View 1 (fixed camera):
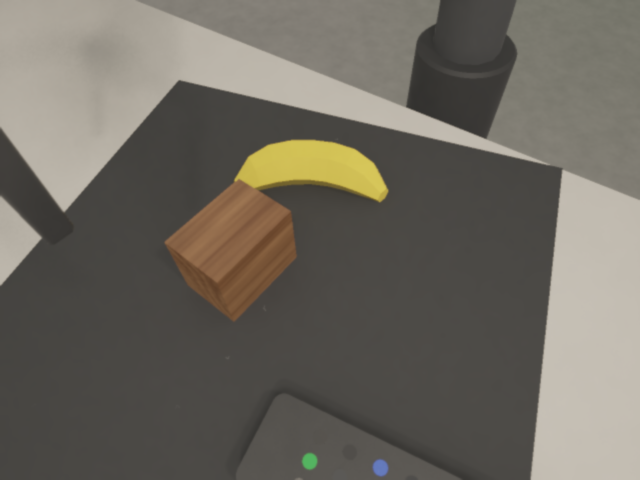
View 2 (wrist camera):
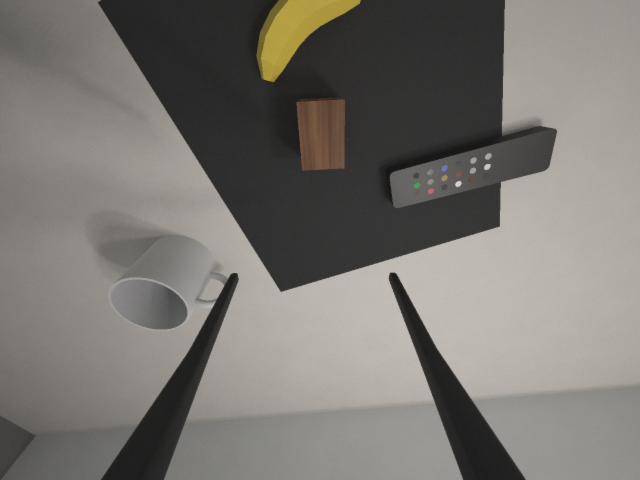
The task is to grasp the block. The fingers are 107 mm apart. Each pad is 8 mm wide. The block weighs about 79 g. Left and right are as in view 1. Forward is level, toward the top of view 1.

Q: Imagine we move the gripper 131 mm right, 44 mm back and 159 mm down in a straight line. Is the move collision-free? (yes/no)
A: no
